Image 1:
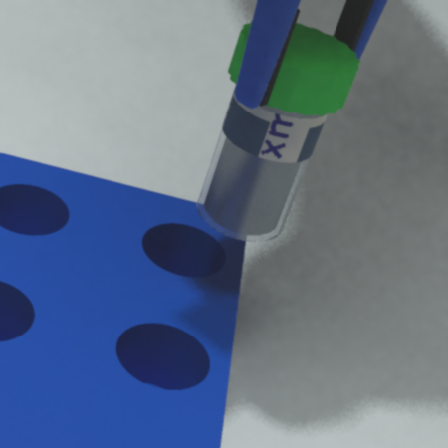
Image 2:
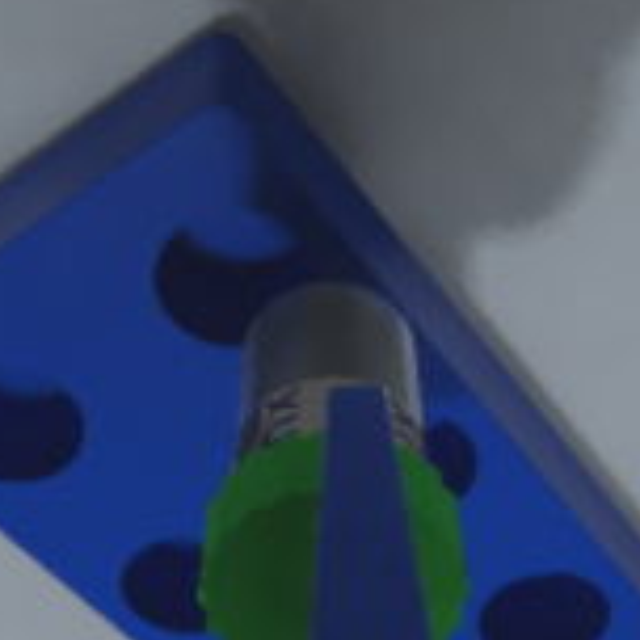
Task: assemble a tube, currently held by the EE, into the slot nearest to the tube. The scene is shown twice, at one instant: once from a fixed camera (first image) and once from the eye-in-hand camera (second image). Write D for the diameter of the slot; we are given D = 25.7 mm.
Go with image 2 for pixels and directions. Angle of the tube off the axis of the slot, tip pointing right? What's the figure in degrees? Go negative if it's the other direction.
1

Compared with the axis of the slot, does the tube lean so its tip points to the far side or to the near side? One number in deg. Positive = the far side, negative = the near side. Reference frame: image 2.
4
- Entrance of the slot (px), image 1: (183, 249)
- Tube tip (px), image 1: (238, 218)
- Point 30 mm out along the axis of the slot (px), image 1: (209, 167)
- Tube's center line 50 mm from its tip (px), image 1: (296, 56)
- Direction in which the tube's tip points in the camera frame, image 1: [-0.20, 0.78, 0.59]
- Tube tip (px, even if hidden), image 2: (328, 353)
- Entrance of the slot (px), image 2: (235, 281)
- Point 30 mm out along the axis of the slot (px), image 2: (232, 397)
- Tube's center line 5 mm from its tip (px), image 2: (328, 372)
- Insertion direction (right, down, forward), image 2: [-0.02, -0.62, 0.79]
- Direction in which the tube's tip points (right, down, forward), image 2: [0.00, -0.56, 0.83]
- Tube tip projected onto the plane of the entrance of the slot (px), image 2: (323, 276)
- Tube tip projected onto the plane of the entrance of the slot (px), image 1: (219, 274)
